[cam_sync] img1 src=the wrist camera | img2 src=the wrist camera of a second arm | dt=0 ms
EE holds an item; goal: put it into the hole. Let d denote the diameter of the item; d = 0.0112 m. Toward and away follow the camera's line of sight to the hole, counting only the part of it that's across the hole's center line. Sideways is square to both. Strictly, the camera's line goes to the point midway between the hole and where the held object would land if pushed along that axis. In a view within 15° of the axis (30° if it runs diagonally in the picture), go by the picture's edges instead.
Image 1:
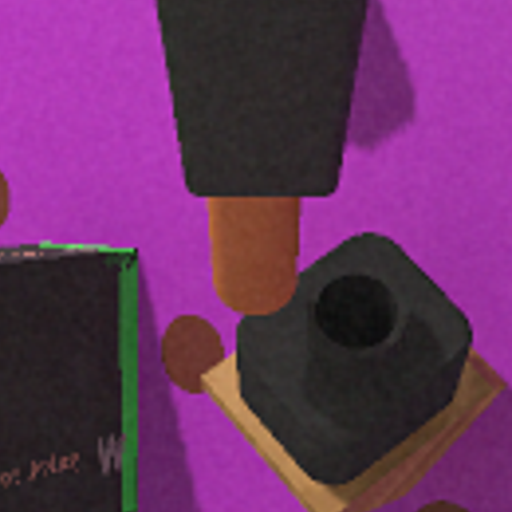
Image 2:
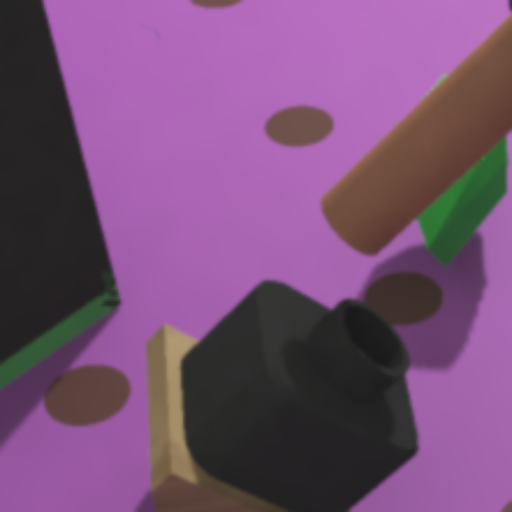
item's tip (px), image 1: (254, 277)
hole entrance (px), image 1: (356, 311)
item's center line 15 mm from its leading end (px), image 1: (254, 222)
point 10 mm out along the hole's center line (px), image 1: (361, 278)
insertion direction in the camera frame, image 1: [0.00, 0.43, 0.90]
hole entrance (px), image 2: (373, 336)
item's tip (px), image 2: (350, 224)
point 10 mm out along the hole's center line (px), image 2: (421, 294)
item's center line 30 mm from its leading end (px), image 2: (499, 84)
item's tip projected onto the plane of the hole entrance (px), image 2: (311, 261)
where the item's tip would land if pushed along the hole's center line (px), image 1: (255, 305)
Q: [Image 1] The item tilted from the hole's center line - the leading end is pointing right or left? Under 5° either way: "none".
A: none
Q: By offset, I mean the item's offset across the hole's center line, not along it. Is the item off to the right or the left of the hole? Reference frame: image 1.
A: It's off to the left.
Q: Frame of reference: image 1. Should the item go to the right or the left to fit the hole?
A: It should go to the right.
